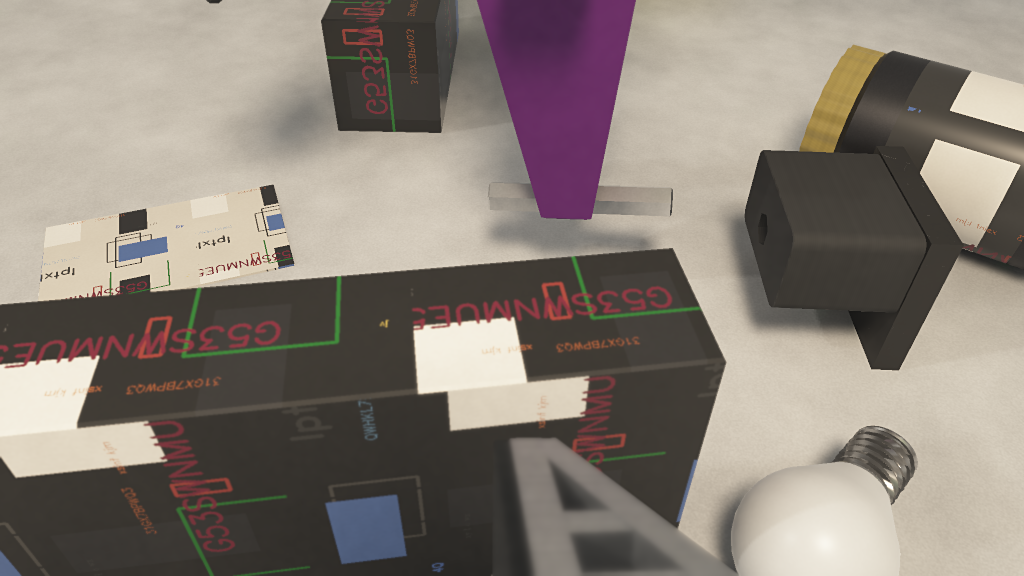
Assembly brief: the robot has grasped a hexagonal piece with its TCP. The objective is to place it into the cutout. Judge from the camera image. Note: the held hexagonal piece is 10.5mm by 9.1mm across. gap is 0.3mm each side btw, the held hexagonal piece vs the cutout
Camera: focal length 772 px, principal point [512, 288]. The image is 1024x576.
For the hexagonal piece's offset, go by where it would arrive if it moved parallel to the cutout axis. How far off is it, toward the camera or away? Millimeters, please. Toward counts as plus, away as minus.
-4.4 mm
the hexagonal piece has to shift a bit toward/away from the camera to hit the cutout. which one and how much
toward, 4.4 mm
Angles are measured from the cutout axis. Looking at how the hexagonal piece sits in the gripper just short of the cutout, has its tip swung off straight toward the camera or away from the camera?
Its tip has swung 7° toward the camera.
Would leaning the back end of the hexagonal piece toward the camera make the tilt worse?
No
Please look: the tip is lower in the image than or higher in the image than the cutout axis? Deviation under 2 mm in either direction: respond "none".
Higher
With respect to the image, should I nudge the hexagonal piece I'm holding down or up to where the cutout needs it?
down
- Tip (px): [672, 201]
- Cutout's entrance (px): [762, 229]
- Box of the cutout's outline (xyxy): [757, 213, 767, 244]
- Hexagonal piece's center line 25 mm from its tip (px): [595, 199]
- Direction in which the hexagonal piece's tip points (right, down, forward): [0.99, 0.05, -0.15]
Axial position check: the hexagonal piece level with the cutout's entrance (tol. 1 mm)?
No
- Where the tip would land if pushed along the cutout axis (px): [760, 205]
